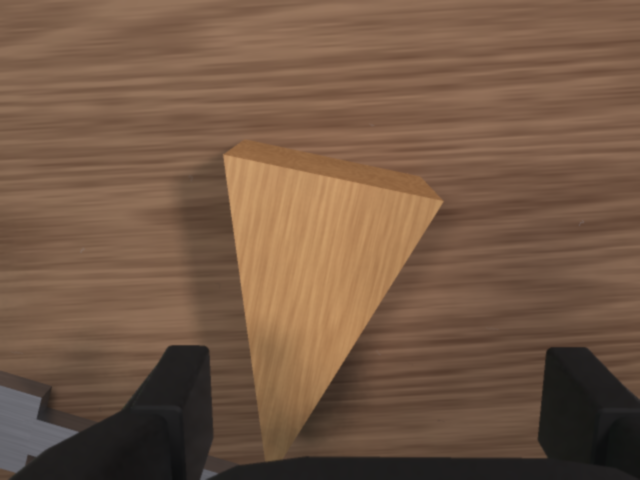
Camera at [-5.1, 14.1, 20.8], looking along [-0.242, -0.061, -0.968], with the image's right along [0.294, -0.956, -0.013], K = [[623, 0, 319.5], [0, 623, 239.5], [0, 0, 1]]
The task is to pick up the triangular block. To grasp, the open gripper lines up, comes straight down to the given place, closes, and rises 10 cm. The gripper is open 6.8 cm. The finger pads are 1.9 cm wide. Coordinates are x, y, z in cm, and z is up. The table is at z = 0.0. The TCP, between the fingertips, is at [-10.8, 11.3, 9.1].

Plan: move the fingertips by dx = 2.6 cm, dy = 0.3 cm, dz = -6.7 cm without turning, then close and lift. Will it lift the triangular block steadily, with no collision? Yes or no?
No

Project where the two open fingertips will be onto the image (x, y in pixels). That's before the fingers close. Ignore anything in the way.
[264, 209] and [491, 209]
